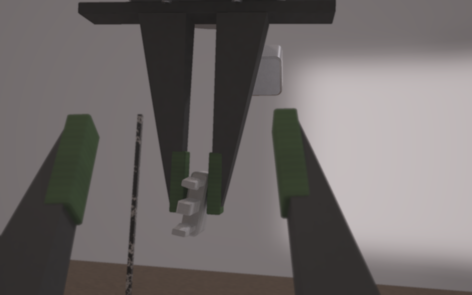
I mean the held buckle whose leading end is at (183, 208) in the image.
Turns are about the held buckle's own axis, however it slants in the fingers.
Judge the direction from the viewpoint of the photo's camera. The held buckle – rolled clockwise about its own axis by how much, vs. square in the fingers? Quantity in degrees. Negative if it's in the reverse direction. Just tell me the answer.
9
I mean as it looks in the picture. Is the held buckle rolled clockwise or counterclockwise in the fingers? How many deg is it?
Clockwise, 9°
